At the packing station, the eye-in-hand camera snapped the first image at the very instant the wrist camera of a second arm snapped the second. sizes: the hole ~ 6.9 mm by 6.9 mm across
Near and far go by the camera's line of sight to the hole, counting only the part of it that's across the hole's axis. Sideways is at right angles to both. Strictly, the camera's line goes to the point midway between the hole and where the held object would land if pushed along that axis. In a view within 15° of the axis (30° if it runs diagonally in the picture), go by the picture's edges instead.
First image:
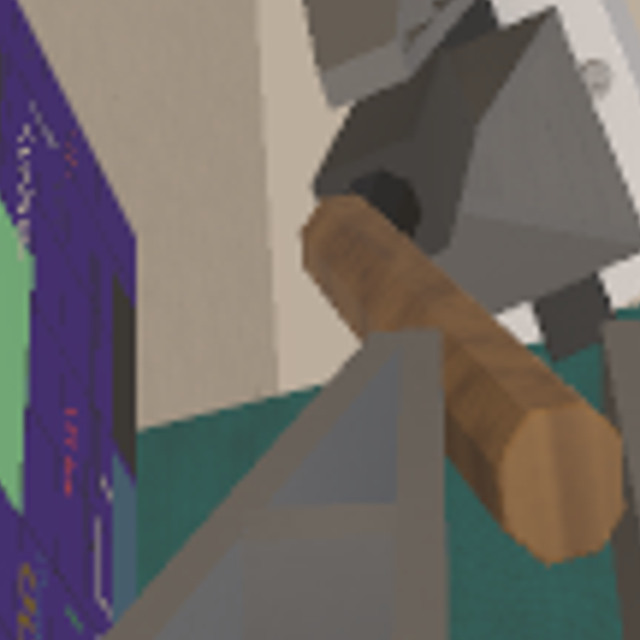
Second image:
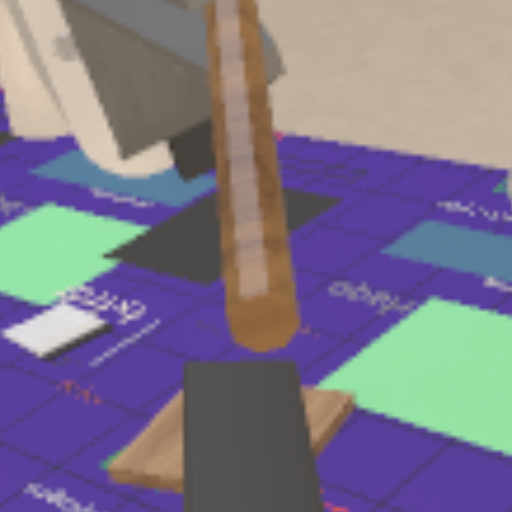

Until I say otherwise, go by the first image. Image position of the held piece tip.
(342,241)
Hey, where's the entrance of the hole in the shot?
(380,213)
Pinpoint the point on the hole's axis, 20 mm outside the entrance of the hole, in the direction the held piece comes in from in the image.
(352,290)
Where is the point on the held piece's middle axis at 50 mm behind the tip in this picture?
(495,407)
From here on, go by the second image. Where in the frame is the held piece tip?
(263,324)
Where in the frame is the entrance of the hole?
(240,418)
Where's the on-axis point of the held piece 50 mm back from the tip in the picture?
(234,42)
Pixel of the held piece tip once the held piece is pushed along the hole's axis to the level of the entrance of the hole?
(277,415)
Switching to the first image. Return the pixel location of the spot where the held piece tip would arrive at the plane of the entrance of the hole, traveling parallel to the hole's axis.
(369,177)
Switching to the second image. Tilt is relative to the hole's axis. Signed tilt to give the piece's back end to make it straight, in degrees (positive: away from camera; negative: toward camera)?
+18°
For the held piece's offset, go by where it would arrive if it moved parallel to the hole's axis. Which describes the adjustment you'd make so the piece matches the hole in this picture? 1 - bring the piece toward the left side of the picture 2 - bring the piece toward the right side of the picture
1
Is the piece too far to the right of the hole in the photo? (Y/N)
Y
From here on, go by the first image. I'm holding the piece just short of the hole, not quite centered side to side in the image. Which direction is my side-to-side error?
Leftward.
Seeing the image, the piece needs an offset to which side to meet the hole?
The right
